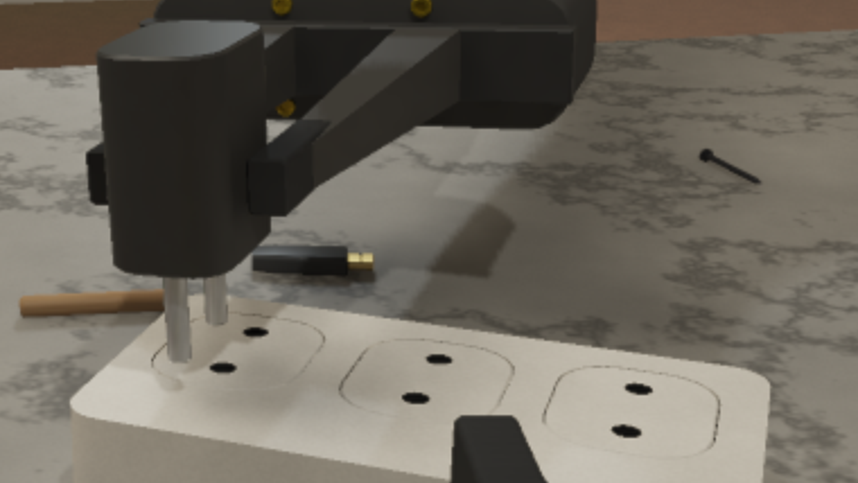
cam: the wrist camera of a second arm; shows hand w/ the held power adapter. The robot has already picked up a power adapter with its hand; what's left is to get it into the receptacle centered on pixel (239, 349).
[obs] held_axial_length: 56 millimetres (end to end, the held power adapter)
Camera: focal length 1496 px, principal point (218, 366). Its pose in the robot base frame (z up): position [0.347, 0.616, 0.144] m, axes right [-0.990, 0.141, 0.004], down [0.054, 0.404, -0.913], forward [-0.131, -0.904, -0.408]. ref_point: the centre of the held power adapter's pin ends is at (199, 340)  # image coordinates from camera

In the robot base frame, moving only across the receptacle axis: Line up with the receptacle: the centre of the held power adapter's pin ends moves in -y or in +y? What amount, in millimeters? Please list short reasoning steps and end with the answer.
Move right ≈ 7.8 mm, along [-0.99, 0.14, 0.00]
Move away from the camera ≈ 15.2 mm, along [-0.14, -0.99, 0.00]
y: 7.8 × 0.14 + 15.2 × -0.99 = -14.0 mm
Answer: 14.0 mm -y
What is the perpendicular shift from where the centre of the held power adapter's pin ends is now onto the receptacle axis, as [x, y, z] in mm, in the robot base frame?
[-9.9, -13.9, 0.0]
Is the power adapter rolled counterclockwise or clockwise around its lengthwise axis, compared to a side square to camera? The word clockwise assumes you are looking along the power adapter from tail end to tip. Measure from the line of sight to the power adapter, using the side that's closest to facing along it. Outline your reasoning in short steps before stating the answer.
Across its tip, its midline runs from (188, 339) to (209, 341)
Square to the camera, that would run from (187, 341) to (210, 340)
So it's rolled about 22° clockwise
Answer: clockwise
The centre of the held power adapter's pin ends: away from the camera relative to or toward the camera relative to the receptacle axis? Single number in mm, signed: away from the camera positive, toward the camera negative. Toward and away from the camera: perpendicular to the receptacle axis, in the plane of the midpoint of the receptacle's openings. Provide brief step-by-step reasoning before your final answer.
Tip at (199, 340), receptacle at (239, 349)
Gap along the axis ≈ 8.3 mm
Pushed straight in, it lands at (199, 381)
Its miss has a component of 32.0 px toward the camera
Scale that way ≈ 2.11 px/mm
Offset = 32.0 / 2.11 = 15.2 mm
Answer: -15.2
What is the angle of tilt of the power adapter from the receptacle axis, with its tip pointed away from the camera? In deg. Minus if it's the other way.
-1
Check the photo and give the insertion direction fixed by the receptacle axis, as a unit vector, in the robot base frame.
[0.00, 0.00, -1.00]
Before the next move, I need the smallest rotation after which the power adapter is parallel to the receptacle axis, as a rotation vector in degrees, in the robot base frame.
[-1, -3, 0]
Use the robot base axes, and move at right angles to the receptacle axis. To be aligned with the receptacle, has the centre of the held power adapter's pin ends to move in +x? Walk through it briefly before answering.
Move right ≈ 7.8 mm, along [-0.99, 0.14, 0.00]
Move away from the camera ≈ 15.2 mm, along [-0.14, -0.99, 0.00]
x: 7.8 × -0.99 + 15.2 × -0.14 = -9.8 mm
Answer: no
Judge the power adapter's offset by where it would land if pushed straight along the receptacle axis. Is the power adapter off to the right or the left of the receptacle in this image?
The left
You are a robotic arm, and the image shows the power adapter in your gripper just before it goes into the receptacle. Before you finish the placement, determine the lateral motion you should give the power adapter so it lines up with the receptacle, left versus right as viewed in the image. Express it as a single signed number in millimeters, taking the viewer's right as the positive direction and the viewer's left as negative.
+7.8 mm
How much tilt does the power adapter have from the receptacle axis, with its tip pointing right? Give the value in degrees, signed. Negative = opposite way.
3
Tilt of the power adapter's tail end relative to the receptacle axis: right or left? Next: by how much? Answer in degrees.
3° left
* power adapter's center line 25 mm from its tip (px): (191, 212)
